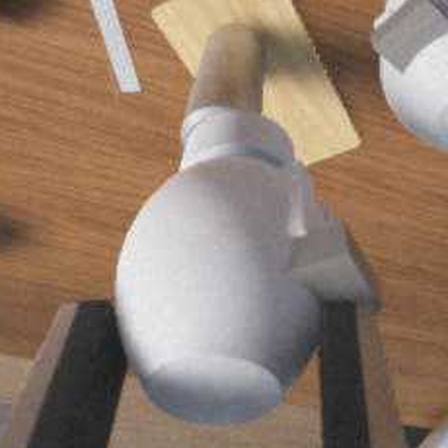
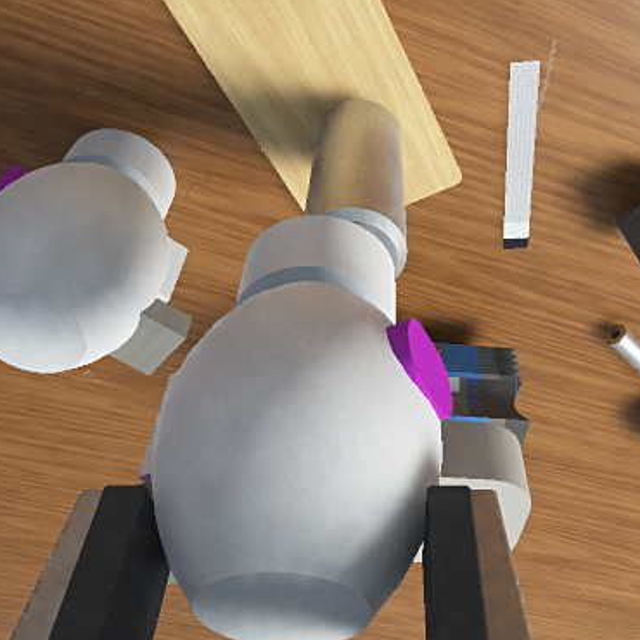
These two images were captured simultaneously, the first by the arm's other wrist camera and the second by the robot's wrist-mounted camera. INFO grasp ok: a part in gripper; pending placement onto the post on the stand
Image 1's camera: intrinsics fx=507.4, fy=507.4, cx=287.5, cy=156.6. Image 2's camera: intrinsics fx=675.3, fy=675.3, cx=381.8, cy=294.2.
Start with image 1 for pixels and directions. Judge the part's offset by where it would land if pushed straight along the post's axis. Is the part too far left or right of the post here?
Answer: right

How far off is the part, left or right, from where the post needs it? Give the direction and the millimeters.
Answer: 6 mm right

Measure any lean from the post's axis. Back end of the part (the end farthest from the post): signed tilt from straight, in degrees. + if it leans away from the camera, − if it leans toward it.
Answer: -3°
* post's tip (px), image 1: (219, 143)
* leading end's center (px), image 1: (240, 156)
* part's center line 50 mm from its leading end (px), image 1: (223, 307)
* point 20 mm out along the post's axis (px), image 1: (211, 192)
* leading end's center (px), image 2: (320, 275)
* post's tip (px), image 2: (352, 259)
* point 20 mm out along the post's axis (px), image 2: (349, 322)
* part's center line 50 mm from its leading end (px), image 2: (296, 493)
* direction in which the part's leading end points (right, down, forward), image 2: [0.00, -0.67, 0.74]
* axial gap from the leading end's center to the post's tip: 6 mm
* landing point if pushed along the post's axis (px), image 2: (322, 258)
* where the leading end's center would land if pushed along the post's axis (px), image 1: (242, 143)

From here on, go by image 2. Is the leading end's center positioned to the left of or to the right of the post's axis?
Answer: left

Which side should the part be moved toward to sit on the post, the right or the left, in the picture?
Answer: right
